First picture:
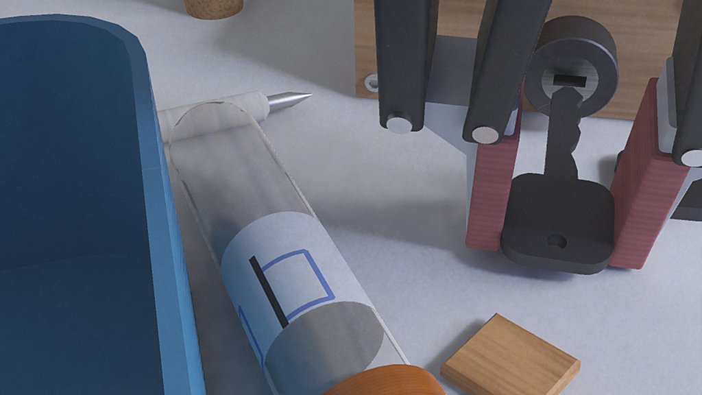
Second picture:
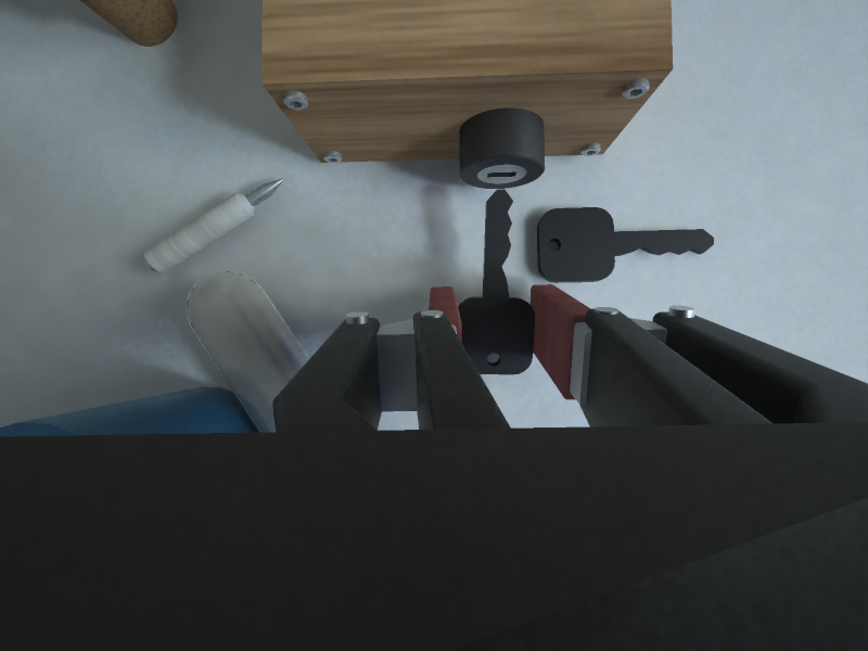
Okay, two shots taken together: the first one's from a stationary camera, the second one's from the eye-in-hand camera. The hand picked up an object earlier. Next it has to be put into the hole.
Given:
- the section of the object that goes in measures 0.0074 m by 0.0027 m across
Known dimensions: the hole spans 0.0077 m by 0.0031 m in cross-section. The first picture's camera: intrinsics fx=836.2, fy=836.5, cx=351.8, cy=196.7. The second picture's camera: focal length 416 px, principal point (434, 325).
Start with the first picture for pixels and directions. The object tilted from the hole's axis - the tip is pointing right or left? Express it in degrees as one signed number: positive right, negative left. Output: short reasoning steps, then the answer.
Tip at (567, 90)
50 mm back along its center line: (554, 256)
If it were straight, that would be at (570, 222)
The difference has a component of 17.1 px left
At about 5.2 px/mm, that's 17.1 / 5.2 = 3.3 mm
Its rear end leans asin(3.3 / 50) = 4° that way, so its tip points right
=> 4

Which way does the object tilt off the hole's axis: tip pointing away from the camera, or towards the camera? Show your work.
If it were straight, the object would be seen about 30° from end-on
It's seen about 42° from end-on
Its rear end leans 42 - 30 = 12° away from the camera, so its tip points towards the camera
=> Towards

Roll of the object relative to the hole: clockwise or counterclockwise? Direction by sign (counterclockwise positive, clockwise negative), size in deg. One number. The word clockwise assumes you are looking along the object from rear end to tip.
-2

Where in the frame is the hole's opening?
(569, 80)

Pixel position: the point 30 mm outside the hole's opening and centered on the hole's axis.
(571, 150)

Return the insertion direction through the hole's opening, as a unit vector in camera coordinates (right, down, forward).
[0.19, -0.61, 0.77]

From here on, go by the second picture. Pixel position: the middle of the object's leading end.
(500, 190)

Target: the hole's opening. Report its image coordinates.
(501, 174)

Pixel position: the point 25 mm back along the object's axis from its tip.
(496, 281)

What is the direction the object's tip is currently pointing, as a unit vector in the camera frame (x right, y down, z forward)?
[0.02, -0.98, -0.18]

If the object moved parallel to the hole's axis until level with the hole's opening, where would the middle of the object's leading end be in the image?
(500, 175)

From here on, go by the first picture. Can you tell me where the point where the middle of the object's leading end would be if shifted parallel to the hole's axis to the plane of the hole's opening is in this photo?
(567, 82)
